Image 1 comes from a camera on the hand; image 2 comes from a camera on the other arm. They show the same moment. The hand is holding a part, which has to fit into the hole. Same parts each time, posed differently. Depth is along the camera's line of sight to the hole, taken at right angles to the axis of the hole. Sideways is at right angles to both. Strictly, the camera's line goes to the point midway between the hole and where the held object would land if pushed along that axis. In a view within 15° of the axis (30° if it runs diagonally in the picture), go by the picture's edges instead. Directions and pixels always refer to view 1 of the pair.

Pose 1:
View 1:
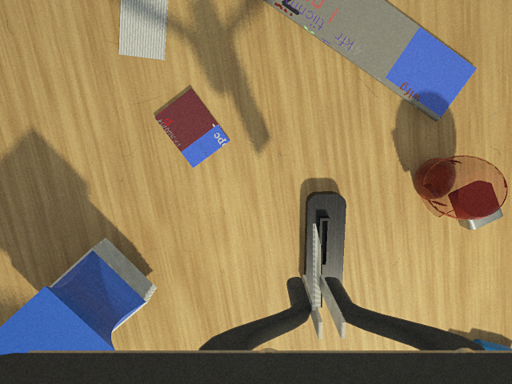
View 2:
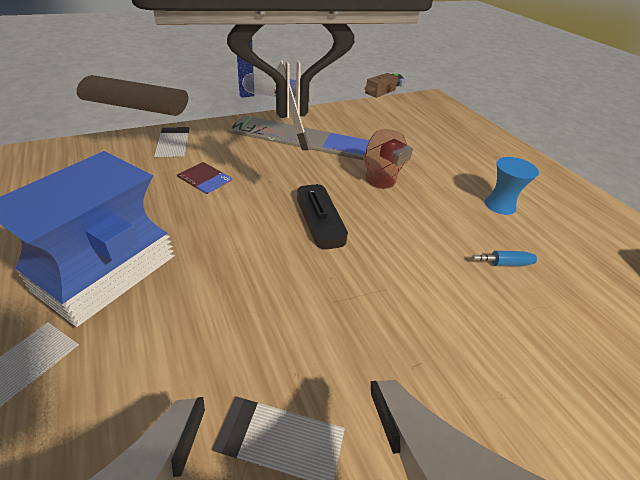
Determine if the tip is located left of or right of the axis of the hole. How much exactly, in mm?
Left, 8 mm
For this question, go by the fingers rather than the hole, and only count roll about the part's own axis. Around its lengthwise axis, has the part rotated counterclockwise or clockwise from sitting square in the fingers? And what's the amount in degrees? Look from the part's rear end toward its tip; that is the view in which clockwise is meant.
Clockwise, 4°
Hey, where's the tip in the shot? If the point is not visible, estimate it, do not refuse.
[321, 277]
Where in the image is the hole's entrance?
[324, 243]
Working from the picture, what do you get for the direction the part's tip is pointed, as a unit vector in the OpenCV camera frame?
[0.23, 0.31, 0.92]

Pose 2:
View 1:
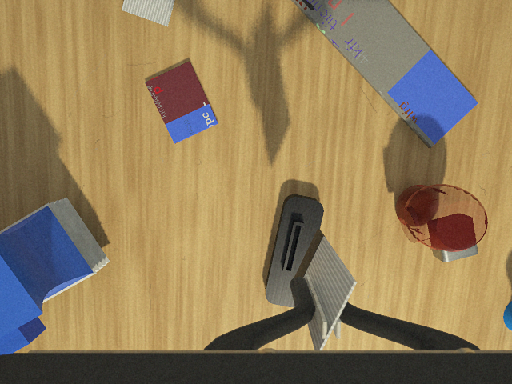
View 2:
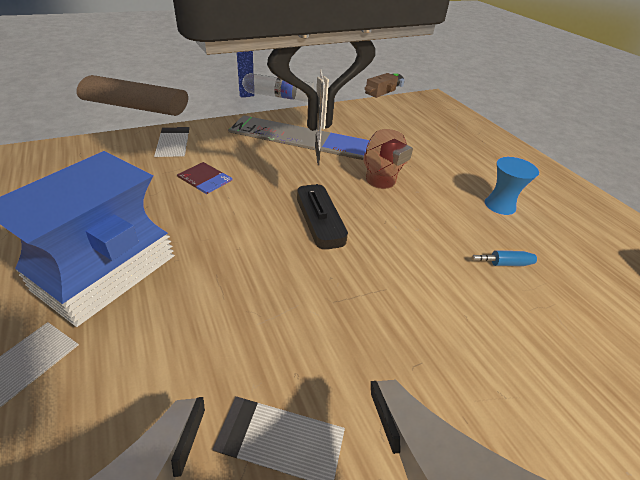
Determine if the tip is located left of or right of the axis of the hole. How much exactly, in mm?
Right, 5 mm
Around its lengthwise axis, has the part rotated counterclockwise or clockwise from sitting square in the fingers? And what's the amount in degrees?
Clockwise, 23°
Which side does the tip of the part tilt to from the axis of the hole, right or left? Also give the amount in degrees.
0°
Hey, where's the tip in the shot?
[307, 253]
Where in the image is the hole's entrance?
[293, 248]
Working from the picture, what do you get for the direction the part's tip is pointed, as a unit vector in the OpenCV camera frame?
[0.00, -0.16, 0.99]

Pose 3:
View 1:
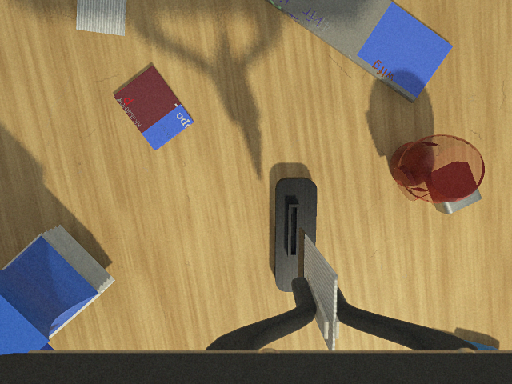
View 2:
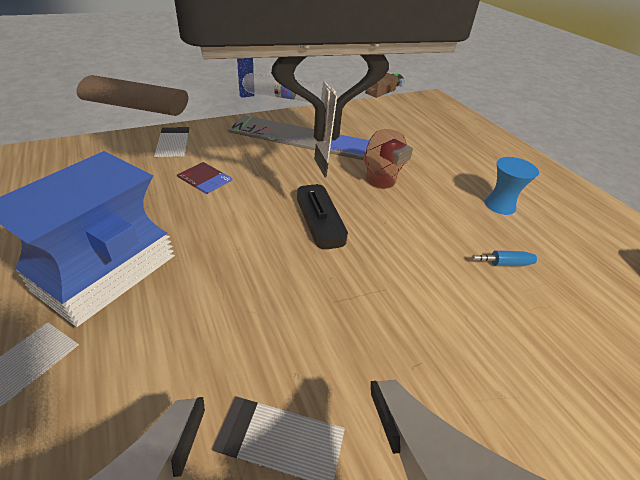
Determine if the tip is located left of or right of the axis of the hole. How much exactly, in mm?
Left, 1 mm
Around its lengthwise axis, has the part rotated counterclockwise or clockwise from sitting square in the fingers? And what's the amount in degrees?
0°
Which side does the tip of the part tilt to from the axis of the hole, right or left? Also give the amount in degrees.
Left, 3°
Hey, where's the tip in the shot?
[299, 255]
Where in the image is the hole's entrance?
[293, 231]
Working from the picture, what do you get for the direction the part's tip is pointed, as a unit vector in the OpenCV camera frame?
[-0.05, -0.14, 0.99]
